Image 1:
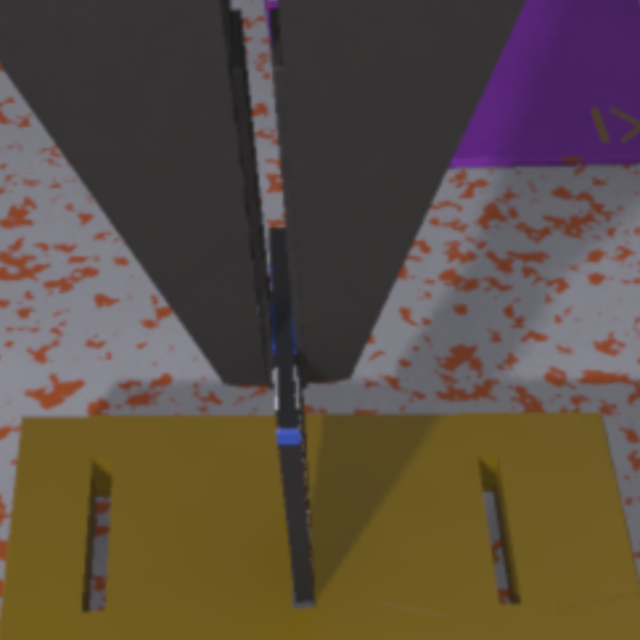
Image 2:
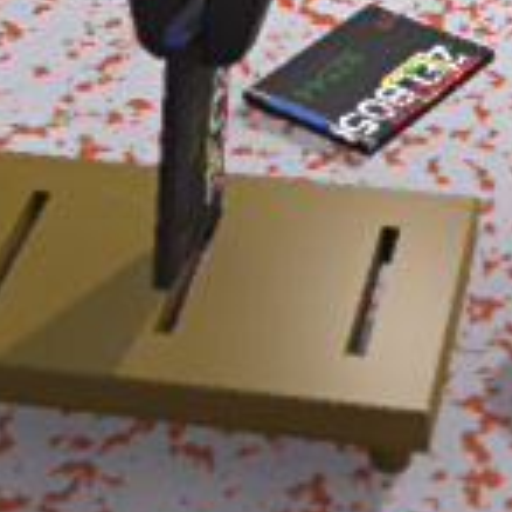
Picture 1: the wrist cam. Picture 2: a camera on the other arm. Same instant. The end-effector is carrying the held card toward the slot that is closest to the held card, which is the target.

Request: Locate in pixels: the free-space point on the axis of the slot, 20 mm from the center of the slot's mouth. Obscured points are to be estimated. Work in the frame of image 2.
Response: x=178, y=132
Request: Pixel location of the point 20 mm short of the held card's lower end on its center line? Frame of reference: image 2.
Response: x=197, y=93
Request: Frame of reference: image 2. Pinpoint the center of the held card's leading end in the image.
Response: x=187, y=248
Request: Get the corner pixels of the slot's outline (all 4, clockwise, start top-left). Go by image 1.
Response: x=286, y=457, x=307, y=457, x=315, y=607, x=293, y=607
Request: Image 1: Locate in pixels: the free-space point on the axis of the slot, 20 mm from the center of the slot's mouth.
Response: x=300, y=390
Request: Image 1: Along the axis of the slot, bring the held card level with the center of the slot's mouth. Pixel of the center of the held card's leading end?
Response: x=300, y=529
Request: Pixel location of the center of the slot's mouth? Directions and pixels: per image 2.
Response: x=189, y=268
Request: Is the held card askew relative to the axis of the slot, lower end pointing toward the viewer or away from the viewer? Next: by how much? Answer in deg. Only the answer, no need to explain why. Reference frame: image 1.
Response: 13.8° away
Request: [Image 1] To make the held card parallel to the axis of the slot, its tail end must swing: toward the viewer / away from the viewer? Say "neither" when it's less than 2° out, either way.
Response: Away
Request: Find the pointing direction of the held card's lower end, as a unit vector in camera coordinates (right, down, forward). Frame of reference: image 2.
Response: [-0.09, 0.95, 0.29]
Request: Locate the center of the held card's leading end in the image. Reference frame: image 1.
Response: x=300, y=510
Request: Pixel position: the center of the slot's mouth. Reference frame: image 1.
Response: x=300, y=529
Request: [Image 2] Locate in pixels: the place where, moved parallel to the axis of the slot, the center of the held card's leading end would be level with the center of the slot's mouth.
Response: x=189, y=268
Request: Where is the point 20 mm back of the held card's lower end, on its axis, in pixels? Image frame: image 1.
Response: x=290, y=402
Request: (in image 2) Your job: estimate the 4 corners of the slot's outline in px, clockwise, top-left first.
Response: x=205, y=207, x=224, y=209, x=172, y=334, x=151, y=332
